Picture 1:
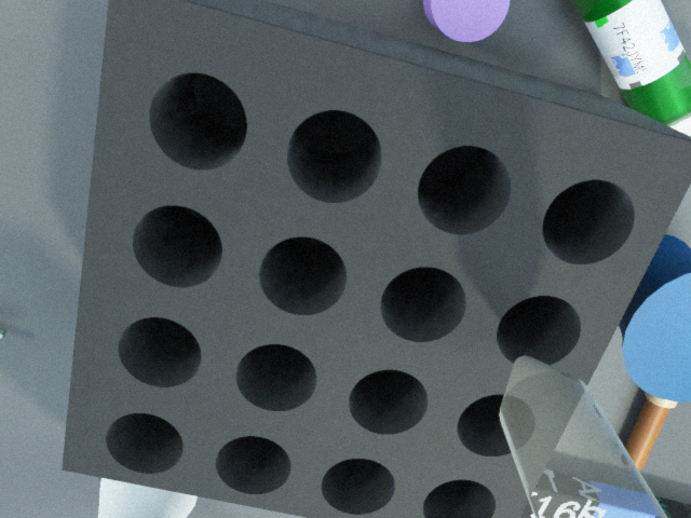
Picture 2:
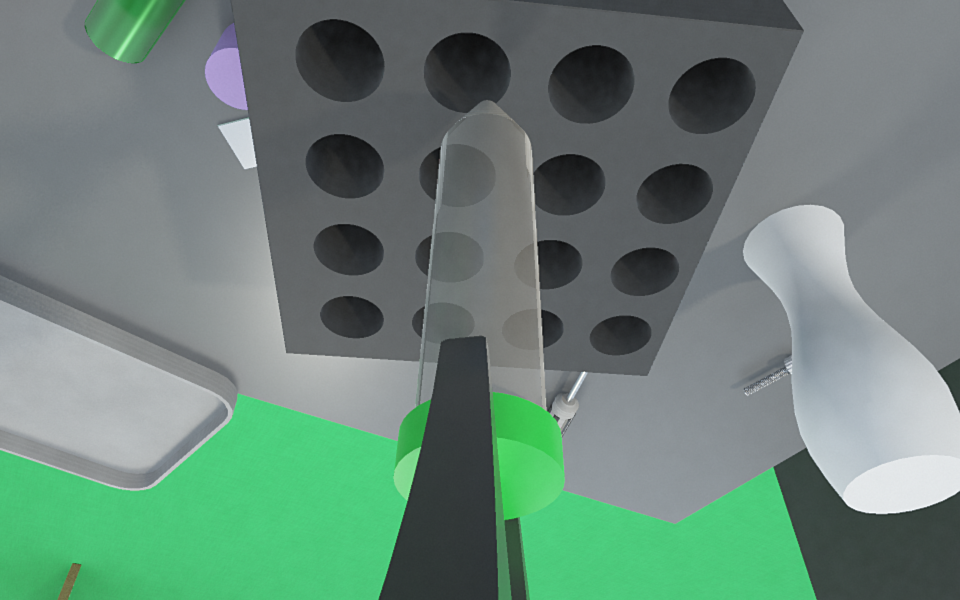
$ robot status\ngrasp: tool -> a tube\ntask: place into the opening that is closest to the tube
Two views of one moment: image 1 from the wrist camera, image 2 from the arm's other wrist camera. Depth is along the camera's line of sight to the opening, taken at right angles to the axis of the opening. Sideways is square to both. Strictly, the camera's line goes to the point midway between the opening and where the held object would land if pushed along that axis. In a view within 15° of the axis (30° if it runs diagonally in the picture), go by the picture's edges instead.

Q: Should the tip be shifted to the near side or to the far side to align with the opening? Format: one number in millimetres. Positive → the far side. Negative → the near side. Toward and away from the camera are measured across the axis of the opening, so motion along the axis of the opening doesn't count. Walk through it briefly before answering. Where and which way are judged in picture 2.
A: Picture 2: tip at (487, 109), opening at (467, 74)
Picture 1: tip at (524, 364), opening at (538, 332)
Let g be the gap along the axis, d the offset away from picture 2's camera, and s the offset to the right in picture 2
s ≈ 5.4 mm
In picture 2 it looks 8.8 mm out along the axis: 0.48 g + 0.88 d - 0.03 s = 8.8
In picture 1 it looks 6.0 mm out along the axis: 0.57 g - 0.53 d + 0.63 s = 6.0
Solving: g = 9.3 mm, d = 5.1 mm
Answer: -5.1
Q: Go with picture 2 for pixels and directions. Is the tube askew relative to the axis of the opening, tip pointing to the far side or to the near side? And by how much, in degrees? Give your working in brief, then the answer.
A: If it were straight, the tube would be seen about 31° from end-on
It's seen about 31° from end-on
Its back end leans 31 - 31 = 0°
Answer: 0°
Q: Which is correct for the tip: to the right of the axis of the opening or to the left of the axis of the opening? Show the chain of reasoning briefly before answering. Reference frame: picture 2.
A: Tip at (487, 109), opening at (467, 74)
Gap along the axis ≈ 9.3 mm
Pushed straight in, it lands at (486, 91)
Its miss has a component of 19.7 px right
Scale that way ≈ 3.62 px/mm
Offset = 19.7 / 3.62 = 5.4 mm
Answer: right
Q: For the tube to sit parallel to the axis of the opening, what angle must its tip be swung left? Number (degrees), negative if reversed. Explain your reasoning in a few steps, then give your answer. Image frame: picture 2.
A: Tip at (487, 109)
50 mm back along its center line: (484, 231)
If it were straight, that would be at (488, 231)
The difference has a component of 4.3 px left
At about 4.54 px/mm, that's 4.3 / 4.54 = 0.9 mm
Its back end leans asin(0.9 / 50) = 1° that way, so its tip points right
Answer: 1
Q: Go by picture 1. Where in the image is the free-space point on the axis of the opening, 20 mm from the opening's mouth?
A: (560, 373)
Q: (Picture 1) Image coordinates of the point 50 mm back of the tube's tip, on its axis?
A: (589, 501)
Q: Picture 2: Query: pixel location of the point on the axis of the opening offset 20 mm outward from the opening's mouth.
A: (466, 114)
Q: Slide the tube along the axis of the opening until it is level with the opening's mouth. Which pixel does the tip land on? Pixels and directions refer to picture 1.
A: (515, 346)
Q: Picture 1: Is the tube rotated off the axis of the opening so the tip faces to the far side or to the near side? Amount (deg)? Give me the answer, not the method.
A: far side, 1°
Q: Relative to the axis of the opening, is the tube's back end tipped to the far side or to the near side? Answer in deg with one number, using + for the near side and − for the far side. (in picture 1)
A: 1
